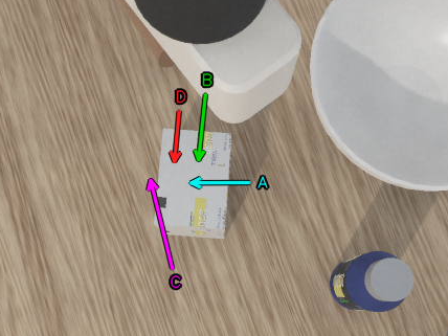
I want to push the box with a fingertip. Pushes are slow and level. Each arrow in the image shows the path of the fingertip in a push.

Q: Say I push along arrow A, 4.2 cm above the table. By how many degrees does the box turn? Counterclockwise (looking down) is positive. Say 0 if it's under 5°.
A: 0
